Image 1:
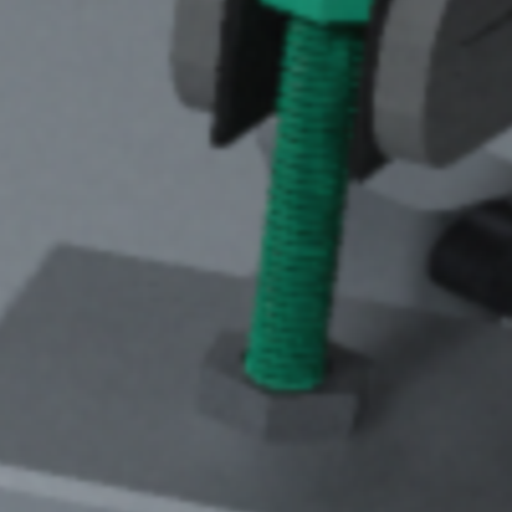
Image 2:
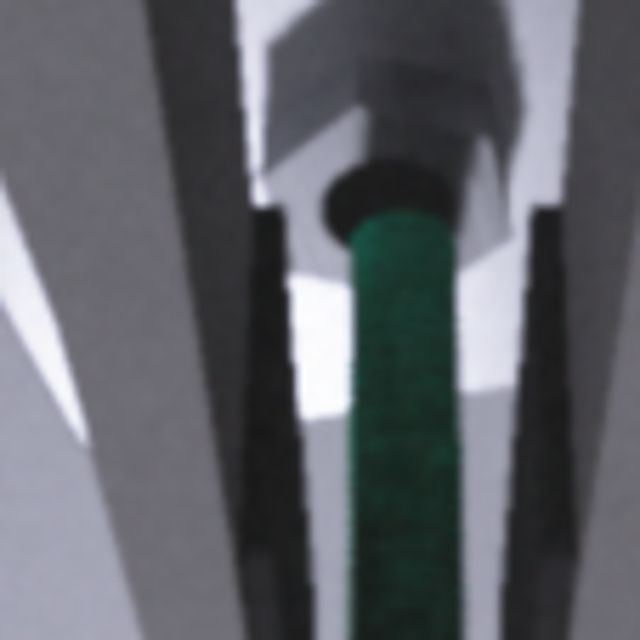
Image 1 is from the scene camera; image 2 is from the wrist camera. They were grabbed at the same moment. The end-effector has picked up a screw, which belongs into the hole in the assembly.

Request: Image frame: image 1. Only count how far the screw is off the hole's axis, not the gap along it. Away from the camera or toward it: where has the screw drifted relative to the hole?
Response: Toward it
